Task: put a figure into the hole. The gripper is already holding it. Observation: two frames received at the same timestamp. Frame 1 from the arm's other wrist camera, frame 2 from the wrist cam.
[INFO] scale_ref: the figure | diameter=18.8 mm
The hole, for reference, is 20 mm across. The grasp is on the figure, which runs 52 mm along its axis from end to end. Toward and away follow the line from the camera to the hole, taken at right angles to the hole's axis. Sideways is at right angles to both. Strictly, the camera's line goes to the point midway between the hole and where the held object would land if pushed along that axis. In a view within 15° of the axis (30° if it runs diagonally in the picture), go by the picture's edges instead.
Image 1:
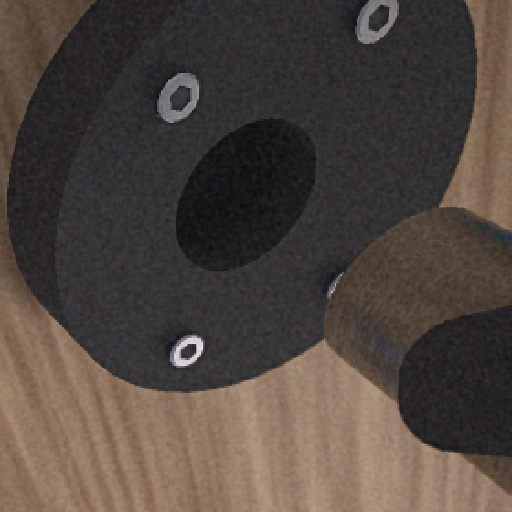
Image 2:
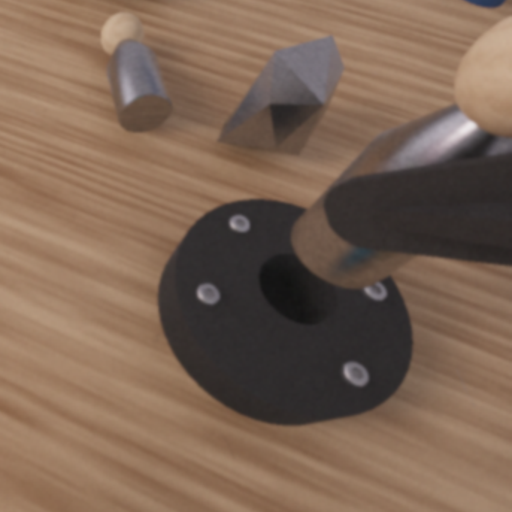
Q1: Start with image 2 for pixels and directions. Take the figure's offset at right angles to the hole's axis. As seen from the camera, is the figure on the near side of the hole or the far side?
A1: near
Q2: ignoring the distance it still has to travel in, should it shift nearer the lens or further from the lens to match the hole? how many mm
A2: further from the lens, 5.2 mm
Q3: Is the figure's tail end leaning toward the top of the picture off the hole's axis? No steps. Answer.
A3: yes
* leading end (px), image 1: [401, 286]
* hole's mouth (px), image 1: [245, 199]
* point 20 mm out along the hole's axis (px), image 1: [355, 258]
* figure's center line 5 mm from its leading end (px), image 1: [434, 308]
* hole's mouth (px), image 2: [297, 287]
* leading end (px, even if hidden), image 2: [335, 249]
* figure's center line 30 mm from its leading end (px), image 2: [455, 148]
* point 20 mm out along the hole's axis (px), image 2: [349, 252]
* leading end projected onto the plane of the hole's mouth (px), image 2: [278, 291]
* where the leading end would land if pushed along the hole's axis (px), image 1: [271, 216]
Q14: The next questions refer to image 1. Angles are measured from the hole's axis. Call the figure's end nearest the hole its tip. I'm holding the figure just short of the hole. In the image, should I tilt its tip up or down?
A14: Down
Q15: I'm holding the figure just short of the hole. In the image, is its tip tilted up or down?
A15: Up
